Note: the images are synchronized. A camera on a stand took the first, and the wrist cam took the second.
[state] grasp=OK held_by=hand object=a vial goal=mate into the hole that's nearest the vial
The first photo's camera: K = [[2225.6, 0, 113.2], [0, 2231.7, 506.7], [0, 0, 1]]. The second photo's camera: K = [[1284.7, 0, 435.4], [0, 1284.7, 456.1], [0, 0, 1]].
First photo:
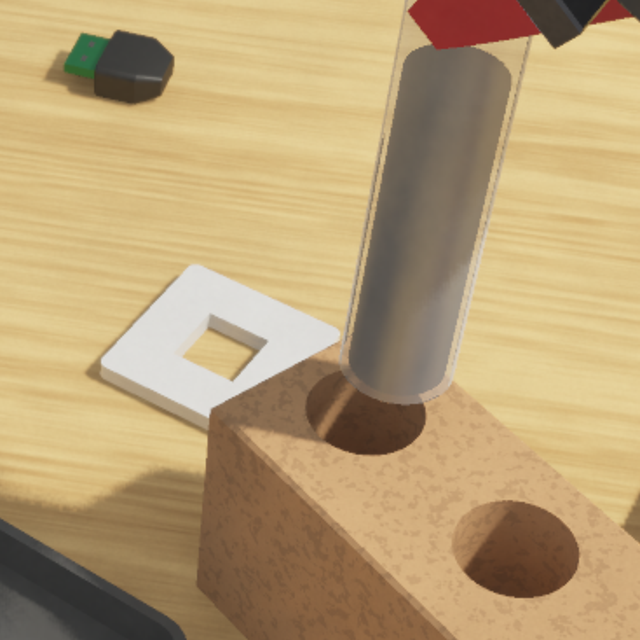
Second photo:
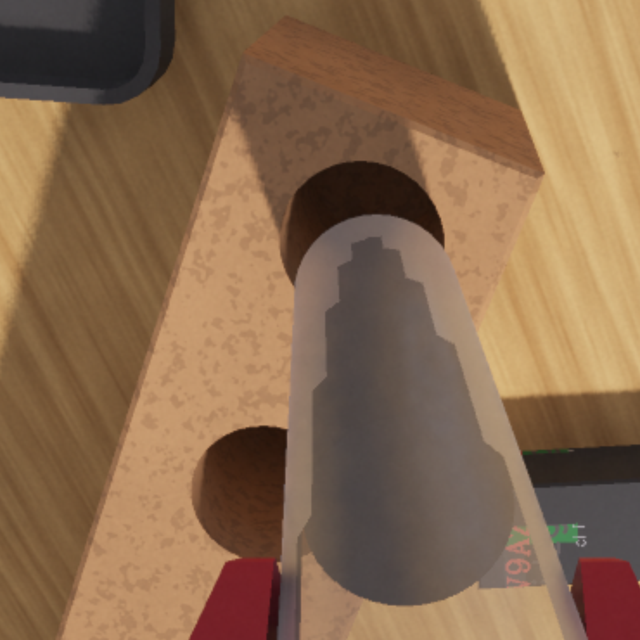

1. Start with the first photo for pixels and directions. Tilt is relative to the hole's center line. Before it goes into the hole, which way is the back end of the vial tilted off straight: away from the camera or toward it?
The back end is tilted 5° away from the camera.

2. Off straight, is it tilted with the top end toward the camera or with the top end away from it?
Top away
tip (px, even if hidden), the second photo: [376, 293]
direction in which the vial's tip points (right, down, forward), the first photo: [-0.07, 0.71, 0.70]
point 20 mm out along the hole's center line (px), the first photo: [377, 336]

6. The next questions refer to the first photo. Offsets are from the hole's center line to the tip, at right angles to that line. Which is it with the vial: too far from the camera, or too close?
Too far from the camera, 0.9 mm.

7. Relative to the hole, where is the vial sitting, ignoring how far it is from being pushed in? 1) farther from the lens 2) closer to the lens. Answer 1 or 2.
1
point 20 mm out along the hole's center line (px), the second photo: [353, 284]
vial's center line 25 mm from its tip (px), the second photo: [385, 356]

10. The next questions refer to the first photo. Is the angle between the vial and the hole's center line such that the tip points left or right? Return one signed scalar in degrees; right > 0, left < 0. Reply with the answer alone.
-2

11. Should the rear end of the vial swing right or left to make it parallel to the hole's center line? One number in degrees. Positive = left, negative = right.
2
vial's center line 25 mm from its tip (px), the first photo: [417, 265]
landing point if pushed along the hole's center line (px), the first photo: [388, 411]
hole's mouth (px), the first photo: [365, 411]
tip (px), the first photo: [395, 369]
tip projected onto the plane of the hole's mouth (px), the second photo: [379, 269]
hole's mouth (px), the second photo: [362, 244]
